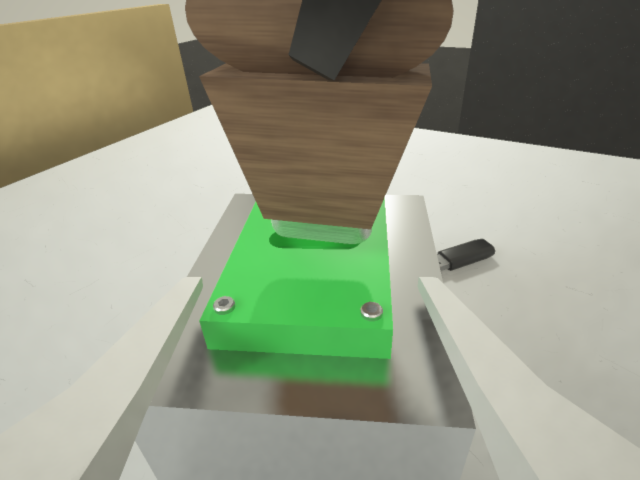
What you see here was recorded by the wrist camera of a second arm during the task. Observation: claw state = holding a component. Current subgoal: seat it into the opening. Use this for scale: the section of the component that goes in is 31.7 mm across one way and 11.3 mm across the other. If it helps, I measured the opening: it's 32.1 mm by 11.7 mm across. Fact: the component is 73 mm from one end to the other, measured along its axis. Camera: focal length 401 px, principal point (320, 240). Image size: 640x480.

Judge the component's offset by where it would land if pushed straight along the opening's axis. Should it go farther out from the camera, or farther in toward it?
Farther out from the camera, 8 mm.

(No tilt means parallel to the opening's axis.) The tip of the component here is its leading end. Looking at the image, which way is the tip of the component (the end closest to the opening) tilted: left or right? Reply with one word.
left

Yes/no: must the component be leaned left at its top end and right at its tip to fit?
yes

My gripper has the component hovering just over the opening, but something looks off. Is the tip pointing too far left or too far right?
Too far left.

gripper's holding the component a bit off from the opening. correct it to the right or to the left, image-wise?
to the left

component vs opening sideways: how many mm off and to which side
2 mm, right

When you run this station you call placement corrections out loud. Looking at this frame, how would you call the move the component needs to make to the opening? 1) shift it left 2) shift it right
1

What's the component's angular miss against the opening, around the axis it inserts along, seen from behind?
5 degrees clockwise

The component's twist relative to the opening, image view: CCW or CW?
CW
